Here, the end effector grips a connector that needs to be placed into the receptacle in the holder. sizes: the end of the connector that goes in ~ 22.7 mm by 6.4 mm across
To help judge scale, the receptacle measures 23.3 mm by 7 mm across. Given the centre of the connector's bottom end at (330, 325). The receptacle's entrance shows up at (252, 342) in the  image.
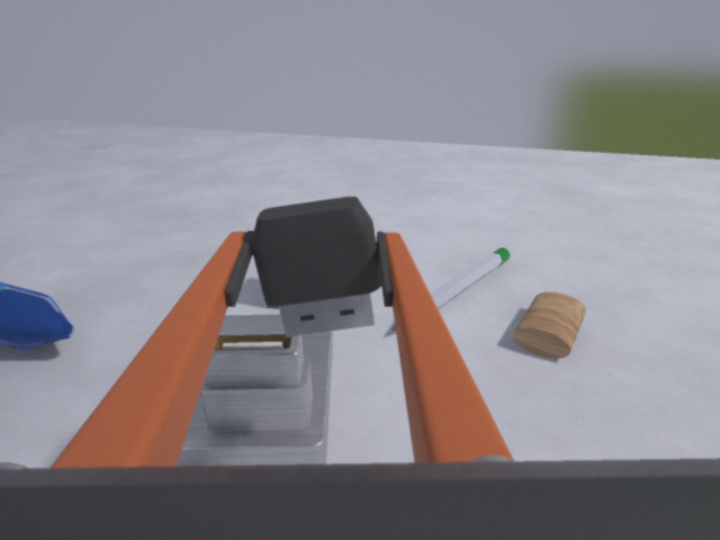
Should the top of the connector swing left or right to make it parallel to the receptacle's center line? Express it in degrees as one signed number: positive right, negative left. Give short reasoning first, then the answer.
Lower end at (330, 325)
30 mm back along its center line: (309, 215)
If it were straight, that would be at (325, 215)
The difference has a component of 15.1 px left
At about 4.34 px/mm, that's 15.1 / 4.34 = 3.5 mm
Its top leans asin(3.5 / 30) = 7° that way, so its lower end points right
=> +7
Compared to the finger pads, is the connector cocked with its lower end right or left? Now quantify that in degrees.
Right, 9°
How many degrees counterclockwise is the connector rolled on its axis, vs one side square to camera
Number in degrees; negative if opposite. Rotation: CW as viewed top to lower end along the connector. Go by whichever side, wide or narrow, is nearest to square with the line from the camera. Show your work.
Across its lower end, its midline runs from (287, 331) to (374, 319)
Square to the camera, that would run from (287, 333) to (373, 316)
So it's rolled about 7° clockwise
=> -7
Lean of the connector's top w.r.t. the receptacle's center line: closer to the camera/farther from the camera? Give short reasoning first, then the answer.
If it were straight, the connector would be seen about 57° from end-on
It's seen about 59° from end-on
Its top leans 59 - 57 = 2° farther from the camera, so its lower end points closer to the camera
=> Farther
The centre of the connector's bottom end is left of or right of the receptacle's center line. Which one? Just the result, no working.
Right
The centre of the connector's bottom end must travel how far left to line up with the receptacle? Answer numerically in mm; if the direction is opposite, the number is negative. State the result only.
+22.2
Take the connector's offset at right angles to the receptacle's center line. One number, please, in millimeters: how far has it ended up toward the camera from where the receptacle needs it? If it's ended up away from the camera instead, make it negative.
+22.1 mm
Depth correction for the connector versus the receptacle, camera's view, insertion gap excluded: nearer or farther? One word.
farther
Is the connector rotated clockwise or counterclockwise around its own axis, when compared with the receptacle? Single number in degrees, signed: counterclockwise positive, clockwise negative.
+1
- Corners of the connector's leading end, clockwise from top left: (288, 324), (373, 313), (374, 325), (286, 337)
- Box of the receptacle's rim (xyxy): [211, 334, 291, 349]
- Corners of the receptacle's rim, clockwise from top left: (217, 336), (291, 334), (288, 348), (211, 349)
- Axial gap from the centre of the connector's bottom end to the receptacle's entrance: 17.2 mm
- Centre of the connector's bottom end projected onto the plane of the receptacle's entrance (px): (333, 377)
